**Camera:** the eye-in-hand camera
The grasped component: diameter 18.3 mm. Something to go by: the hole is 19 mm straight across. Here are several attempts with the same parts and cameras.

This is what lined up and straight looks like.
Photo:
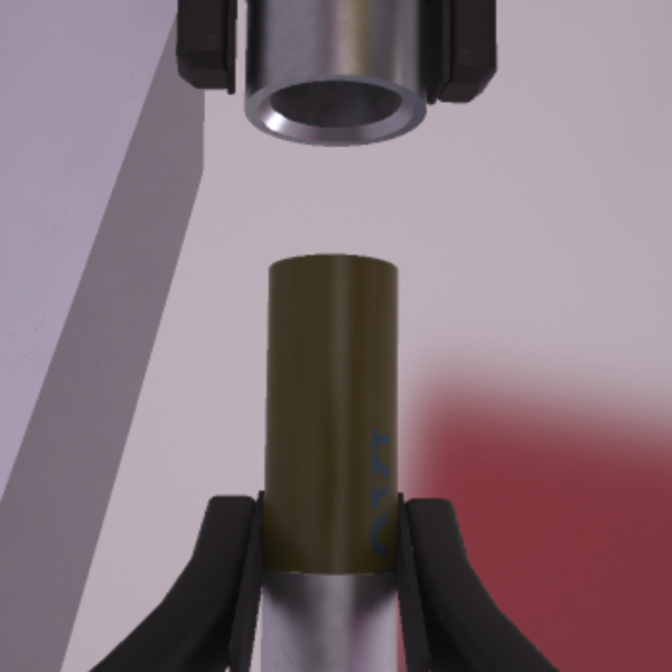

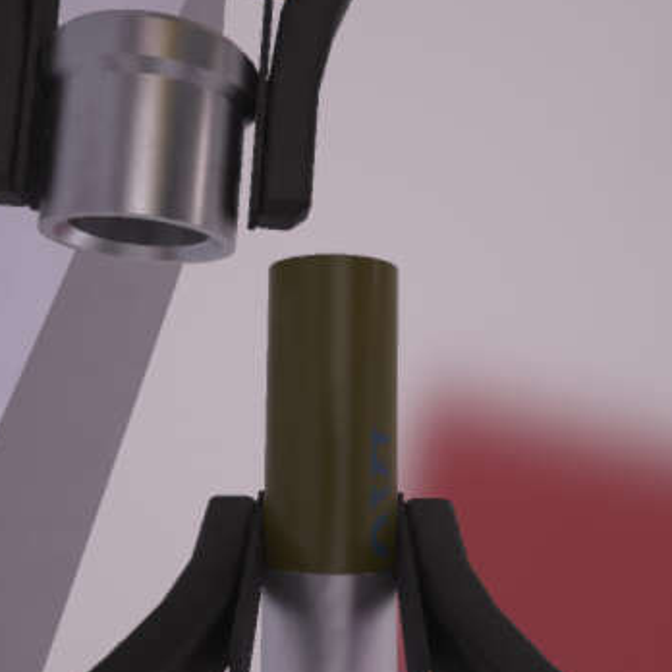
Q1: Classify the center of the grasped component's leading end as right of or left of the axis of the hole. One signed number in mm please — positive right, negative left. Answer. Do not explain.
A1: 26.9

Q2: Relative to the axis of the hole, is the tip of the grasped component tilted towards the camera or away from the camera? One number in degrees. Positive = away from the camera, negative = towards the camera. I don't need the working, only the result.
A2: 0

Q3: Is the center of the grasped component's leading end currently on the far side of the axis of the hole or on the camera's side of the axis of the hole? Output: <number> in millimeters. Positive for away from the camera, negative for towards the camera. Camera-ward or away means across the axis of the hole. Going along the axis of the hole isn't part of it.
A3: 3.5
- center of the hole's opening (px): (138, 240)
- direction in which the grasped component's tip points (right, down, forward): [0.01, -0.99, 0.10]

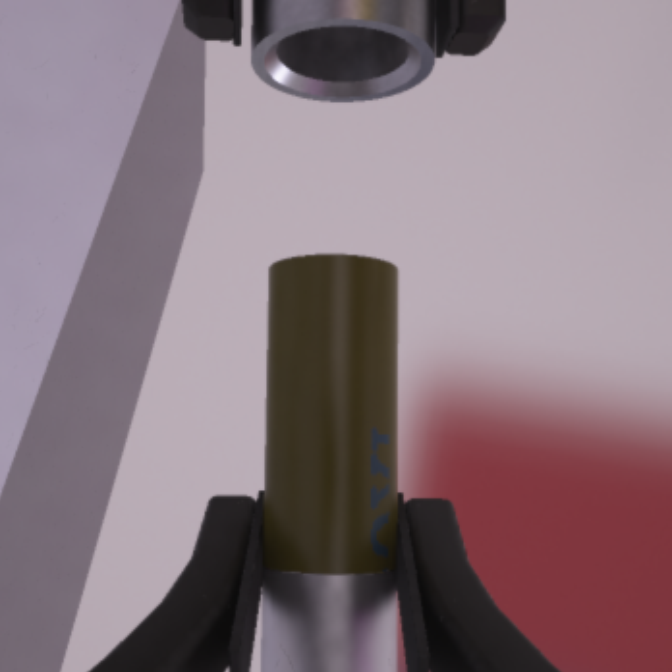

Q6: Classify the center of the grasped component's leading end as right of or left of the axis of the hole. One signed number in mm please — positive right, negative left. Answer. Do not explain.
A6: -0.9

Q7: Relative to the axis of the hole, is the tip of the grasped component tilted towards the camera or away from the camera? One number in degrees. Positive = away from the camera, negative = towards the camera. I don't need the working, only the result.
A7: 0

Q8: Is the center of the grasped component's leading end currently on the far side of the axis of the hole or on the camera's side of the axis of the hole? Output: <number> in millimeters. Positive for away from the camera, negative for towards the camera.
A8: 1.9
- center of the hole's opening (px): (342, 64)
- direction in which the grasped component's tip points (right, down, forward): [0.01, -0.99, 0.10]
